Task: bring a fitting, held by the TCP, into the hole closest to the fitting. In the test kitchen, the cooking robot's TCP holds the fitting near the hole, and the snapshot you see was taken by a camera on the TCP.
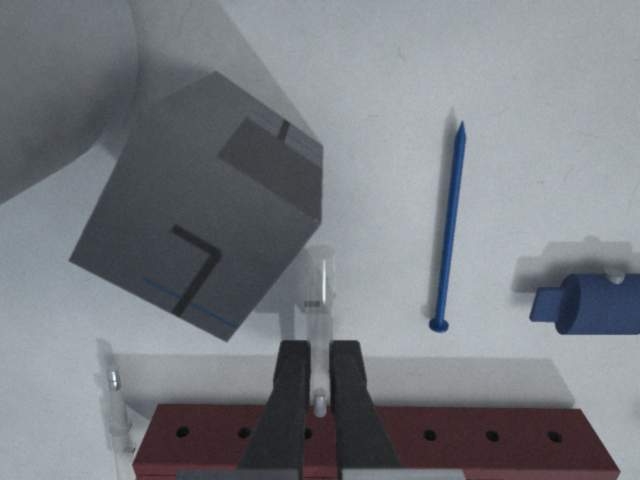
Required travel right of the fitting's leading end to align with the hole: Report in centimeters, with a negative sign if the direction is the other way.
-0.5

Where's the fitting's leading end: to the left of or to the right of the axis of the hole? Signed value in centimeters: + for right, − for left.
+0.5

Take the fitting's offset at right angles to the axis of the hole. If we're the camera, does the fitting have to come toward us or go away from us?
away from us

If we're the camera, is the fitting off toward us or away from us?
toward us
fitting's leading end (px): x=319, y=412
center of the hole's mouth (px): x=305, y=433
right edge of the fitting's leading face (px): x=325, y=412
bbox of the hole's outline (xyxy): [299, 427, 312, 439]
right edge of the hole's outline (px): x=312, y=433
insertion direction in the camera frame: [0.00, 0.88, 0.48]
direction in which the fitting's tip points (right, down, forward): [0.00, 0.88, 0.48]
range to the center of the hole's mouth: 15.6 cm
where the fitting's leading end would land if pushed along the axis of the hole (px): x=319, y=440
